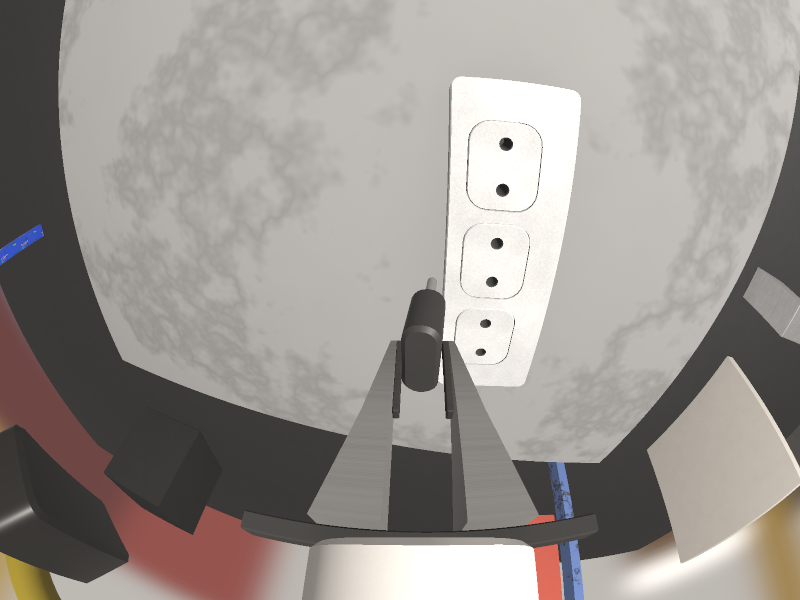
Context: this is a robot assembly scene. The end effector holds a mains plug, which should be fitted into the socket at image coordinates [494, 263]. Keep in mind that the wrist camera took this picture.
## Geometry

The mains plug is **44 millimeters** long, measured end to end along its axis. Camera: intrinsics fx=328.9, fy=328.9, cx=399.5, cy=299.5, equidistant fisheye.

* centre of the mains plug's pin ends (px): (431, 298)
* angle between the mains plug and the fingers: 8.9°
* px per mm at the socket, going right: 2.2
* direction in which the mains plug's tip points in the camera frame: [0.17, -0.54, 0.83]
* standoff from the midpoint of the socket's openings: 2 mm
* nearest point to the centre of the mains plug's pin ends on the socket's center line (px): (494, 264)
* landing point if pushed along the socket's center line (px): (431, 296)

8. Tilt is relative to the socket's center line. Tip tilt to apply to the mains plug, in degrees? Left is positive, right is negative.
+3.0°

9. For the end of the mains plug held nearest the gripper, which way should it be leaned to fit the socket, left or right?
right

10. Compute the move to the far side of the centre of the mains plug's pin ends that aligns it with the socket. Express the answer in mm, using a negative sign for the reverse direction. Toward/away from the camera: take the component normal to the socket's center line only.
-15

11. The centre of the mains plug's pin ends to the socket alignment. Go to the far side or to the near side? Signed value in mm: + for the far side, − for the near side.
-15

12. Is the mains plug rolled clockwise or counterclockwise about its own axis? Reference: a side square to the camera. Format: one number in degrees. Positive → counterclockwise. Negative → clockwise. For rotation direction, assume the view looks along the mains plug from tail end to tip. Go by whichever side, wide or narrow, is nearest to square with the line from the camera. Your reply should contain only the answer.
5.7

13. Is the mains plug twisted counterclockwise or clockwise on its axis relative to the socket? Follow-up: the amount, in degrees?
clockwise, 0.4°
